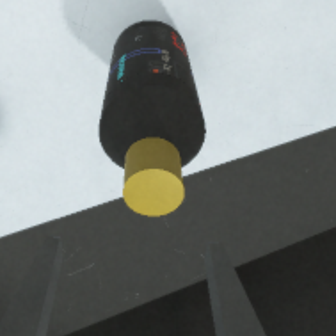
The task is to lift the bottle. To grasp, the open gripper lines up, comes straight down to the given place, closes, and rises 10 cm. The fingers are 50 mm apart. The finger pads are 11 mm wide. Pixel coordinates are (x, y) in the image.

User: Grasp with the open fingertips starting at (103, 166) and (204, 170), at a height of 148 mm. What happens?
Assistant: It's held firmly, and lifts cleanly.
